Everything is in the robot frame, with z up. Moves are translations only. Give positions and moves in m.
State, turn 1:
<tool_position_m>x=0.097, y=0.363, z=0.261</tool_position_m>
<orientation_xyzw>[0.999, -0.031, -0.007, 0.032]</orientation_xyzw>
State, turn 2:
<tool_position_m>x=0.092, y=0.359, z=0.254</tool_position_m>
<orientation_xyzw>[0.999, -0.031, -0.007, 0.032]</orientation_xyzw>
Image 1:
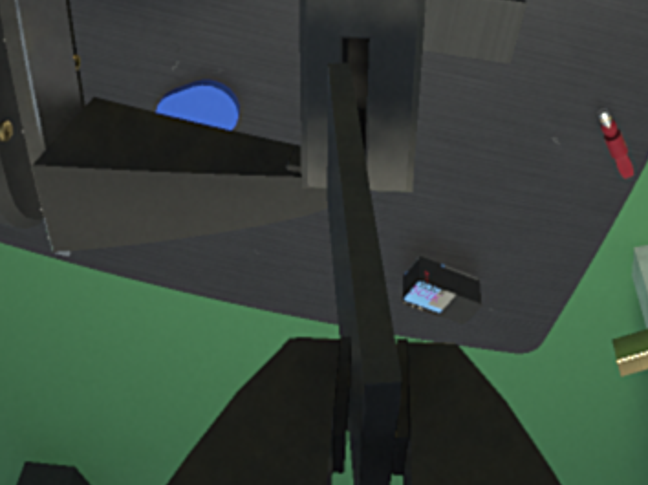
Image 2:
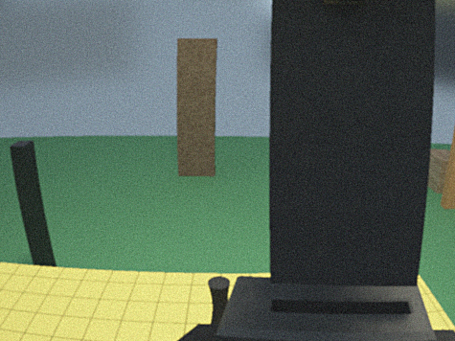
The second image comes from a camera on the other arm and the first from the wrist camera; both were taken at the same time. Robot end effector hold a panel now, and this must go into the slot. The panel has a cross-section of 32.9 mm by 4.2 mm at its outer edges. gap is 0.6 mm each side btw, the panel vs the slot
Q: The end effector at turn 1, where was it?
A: x=0.097, y=0.363, z=0.261
